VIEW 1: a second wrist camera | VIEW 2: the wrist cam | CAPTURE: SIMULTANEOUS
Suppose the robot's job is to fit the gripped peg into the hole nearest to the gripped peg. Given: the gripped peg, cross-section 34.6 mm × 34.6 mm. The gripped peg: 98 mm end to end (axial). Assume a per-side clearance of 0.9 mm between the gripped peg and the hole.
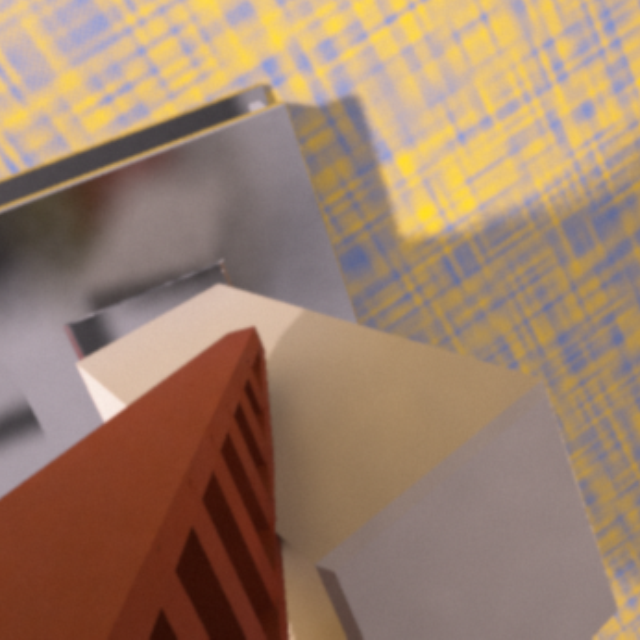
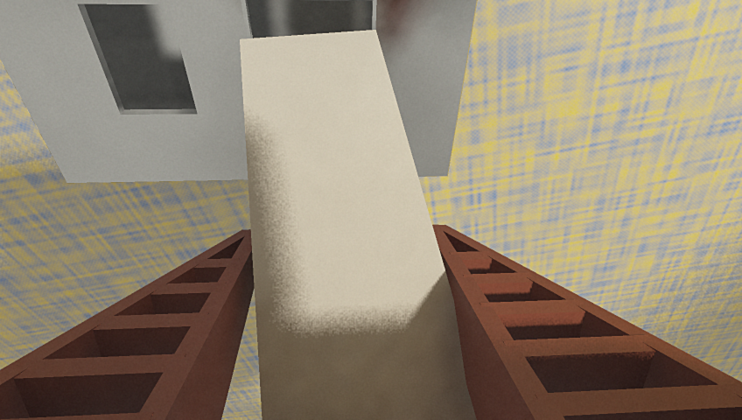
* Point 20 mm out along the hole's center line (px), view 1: (183, 405)
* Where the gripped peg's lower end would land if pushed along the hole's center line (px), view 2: (314, 63)
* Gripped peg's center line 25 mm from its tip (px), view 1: (226, 418)
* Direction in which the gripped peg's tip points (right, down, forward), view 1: [-0.52, -0.02, 0.85]
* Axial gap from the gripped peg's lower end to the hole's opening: 13.4 mm
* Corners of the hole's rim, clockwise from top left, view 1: (68, 327), (220, 265), (269, 390), (130, 452)
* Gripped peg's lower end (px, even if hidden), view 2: (312, 82)
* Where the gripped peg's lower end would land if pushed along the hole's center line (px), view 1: (174, 359)
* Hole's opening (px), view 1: (174, 360)
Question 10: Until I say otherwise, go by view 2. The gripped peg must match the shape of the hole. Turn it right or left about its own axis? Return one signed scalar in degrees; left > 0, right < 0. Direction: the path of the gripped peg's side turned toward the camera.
0
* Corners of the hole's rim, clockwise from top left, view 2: (244, 0), (373, 1), (370, 115), (262, 116)
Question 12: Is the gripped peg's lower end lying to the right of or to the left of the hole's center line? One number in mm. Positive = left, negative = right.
-0.2
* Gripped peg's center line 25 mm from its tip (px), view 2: (323, 150)
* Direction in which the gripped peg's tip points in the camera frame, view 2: [-0.18, -0.85, 0.49]
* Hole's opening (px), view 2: (313, 63)
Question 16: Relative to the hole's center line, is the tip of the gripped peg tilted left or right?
Left
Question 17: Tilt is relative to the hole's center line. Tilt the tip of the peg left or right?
Right
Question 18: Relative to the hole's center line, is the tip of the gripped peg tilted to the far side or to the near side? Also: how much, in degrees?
Near side, 18°
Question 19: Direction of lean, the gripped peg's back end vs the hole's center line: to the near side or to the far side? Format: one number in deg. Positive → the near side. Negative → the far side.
-18
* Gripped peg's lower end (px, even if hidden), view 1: (180, 388)
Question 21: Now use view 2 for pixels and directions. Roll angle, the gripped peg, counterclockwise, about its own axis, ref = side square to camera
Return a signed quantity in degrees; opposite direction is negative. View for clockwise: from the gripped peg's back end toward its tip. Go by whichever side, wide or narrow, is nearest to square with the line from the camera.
-4
